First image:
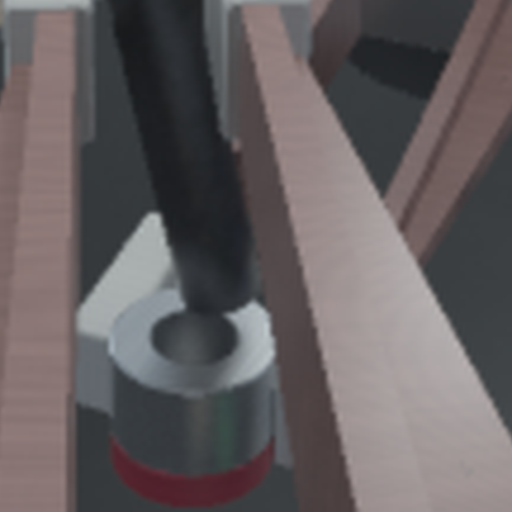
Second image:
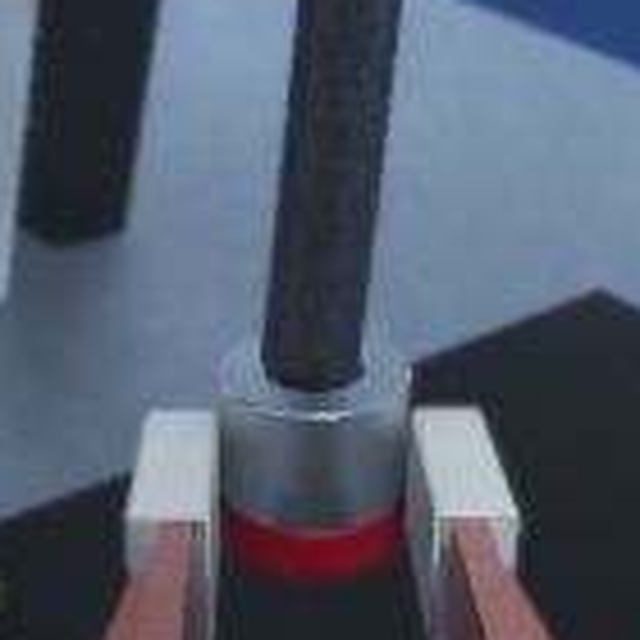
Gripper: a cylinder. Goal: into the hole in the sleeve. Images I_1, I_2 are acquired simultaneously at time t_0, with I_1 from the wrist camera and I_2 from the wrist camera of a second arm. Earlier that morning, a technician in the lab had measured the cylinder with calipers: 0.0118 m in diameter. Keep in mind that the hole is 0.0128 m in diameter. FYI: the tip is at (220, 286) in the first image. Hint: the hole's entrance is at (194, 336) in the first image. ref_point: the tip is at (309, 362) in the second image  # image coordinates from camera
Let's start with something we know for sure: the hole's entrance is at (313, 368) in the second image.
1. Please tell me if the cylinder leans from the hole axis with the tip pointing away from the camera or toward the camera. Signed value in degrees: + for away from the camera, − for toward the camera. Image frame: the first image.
7

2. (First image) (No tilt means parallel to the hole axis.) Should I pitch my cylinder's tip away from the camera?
No.

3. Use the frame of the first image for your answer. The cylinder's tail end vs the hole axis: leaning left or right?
left

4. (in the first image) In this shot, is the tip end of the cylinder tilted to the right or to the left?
It's tilted to the right.

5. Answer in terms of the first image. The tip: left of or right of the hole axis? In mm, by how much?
3 mm right

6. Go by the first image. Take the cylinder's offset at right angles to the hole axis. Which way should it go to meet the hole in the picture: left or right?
Left

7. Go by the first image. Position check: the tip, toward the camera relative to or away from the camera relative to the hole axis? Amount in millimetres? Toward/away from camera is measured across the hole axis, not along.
6 mm away

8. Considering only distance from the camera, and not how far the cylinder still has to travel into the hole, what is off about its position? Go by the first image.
It is too far from the camera
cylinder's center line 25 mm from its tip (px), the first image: (190, 156)
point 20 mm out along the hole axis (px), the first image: (196, 223)
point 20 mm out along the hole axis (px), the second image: (313, 216)
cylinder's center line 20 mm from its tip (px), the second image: (328, 195)
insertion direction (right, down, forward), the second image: [0.02, 0.91, 0.42]
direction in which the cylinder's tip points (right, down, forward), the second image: [-0.10, 0.96, 0.25]
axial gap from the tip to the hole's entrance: 4 mm
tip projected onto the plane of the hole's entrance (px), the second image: (309, 395)
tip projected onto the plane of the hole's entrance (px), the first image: (219, 309)

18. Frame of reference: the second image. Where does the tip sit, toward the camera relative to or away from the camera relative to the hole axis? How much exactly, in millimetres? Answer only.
7 mm toward

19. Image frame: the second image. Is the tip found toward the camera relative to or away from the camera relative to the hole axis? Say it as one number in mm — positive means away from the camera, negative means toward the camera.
-7
